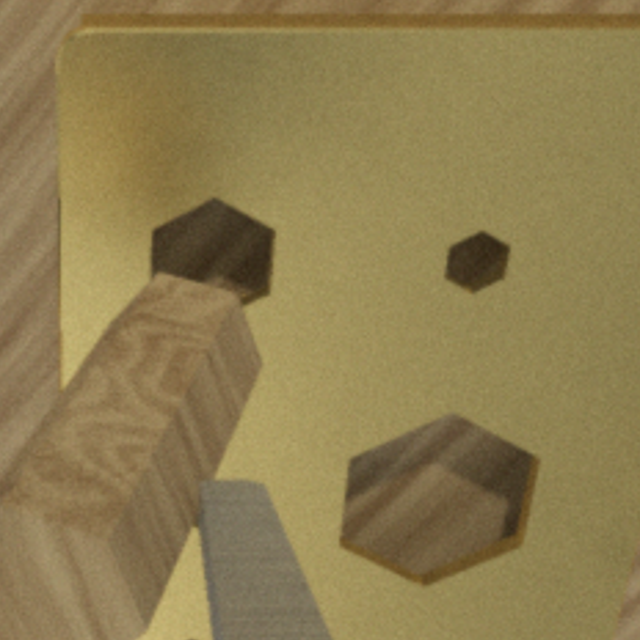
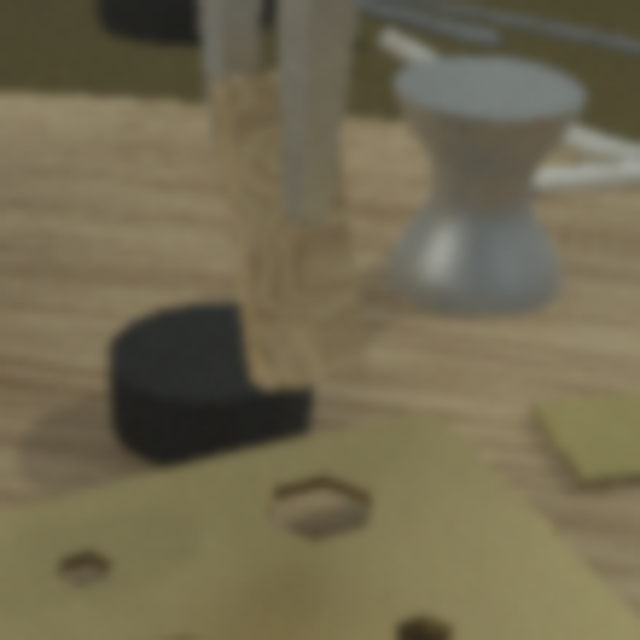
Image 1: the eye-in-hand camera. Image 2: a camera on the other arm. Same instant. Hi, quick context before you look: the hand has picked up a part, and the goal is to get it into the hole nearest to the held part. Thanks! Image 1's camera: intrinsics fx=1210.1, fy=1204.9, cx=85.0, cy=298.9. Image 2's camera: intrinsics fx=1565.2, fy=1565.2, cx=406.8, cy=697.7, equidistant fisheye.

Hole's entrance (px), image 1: [211, 262]
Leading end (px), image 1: [186, 342]
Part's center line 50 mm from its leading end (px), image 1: [48, 587]
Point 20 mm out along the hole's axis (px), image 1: [226, 327]
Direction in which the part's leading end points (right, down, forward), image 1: [0.33, -0.44, 0.84]
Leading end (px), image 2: [308, 373]
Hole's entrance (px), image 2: [320, 506]
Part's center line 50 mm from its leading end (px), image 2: [270, 82]
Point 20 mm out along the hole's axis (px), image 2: [322, 409]
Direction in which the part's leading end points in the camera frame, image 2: [0.11, 0.90, 0.41]
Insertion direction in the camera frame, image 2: [-0.05, 0.75, 0.66]
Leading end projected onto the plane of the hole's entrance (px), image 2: [306, 490]
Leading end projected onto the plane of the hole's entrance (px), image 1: [174, 262]
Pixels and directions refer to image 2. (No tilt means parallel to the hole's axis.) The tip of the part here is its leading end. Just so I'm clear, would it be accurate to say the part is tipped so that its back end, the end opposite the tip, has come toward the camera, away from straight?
No
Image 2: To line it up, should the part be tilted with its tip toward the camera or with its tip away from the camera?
Tilt it 17° with its tip away from the camera.
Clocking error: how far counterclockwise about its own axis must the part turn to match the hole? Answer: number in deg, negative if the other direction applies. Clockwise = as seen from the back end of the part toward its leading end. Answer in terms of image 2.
-23
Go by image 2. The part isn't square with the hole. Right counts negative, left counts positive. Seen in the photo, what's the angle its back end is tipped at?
9°
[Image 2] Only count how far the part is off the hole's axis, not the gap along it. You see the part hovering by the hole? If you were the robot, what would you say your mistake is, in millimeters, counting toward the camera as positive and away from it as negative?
-5.0 mm
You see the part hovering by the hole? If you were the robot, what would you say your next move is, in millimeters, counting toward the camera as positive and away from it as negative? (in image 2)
+5.0 mm
